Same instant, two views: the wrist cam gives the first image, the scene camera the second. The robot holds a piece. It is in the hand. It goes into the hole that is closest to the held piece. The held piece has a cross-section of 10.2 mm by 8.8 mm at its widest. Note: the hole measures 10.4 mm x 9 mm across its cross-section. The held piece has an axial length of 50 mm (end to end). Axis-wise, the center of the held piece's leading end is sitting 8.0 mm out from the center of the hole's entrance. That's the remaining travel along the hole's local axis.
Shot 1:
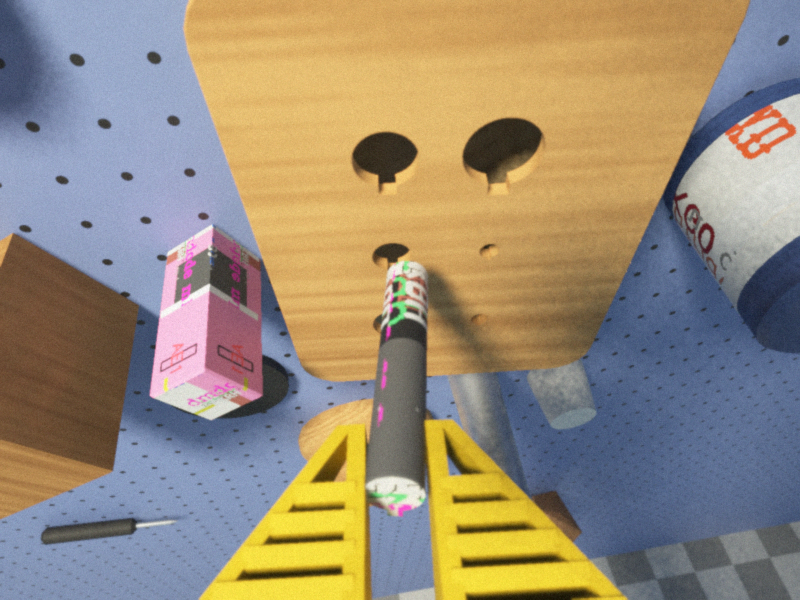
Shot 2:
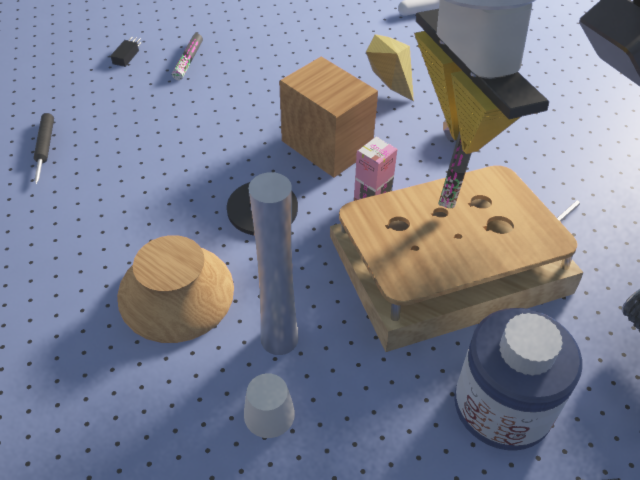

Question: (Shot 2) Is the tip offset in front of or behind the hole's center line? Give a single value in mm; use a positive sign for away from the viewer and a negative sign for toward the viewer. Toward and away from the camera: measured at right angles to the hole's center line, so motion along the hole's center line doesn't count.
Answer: -1.5
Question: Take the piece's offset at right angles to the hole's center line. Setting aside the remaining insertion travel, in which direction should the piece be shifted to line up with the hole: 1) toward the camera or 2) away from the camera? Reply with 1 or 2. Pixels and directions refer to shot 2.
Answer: 2
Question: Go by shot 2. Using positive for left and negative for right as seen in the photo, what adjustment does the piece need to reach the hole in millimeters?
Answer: +3.3 mm
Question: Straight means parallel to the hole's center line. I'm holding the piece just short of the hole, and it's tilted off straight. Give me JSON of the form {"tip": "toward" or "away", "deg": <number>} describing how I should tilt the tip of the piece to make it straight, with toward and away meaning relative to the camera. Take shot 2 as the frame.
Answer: {"tip": "away", "deg": 11}
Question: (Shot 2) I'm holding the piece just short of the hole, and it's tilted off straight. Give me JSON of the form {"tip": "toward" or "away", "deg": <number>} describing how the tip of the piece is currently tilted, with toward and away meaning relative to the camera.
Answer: {"tip": "toward", "deg": 11}
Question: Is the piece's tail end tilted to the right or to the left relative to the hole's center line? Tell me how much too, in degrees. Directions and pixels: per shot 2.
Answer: 9° right
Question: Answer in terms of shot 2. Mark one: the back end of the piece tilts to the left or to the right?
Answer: right
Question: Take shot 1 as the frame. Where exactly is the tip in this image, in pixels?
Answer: (407, 277)
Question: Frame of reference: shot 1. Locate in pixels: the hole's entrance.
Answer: (392, 256)
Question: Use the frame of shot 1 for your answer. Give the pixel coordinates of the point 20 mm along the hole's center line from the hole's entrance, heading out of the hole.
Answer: (396, 330)
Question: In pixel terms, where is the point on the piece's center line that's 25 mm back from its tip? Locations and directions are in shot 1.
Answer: (402, 363)
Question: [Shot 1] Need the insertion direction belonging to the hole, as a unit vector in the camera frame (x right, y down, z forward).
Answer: [-0.05, -0.80, 0.60]
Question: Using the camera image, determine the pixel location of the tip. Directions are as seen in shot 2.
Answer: (447, 204)
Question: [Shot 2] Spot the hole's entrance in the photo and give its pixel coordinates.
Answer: (440, 212)
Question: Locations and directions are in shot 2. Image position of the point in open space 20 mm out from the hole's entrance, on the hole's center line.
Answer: (443, 185)
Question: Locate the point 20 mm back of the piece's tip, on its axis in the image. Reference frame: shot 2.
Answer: (456, 174)
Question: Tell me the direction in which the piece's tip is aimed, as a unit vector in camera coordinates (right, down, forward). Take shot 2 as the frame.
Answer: [-0.16, 0.82, 0.55]
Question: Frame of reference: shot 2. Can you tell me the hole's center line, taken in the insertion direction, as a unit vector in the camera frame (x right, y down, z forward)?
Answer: [0.03, 0.73, 0.69]
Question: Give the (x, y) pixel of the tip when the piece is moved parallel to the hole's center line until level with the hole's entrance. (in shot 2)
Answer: (446, 214)
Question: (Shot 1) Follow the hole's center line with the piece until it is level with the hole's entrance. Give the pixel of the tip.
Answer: (405, 249)
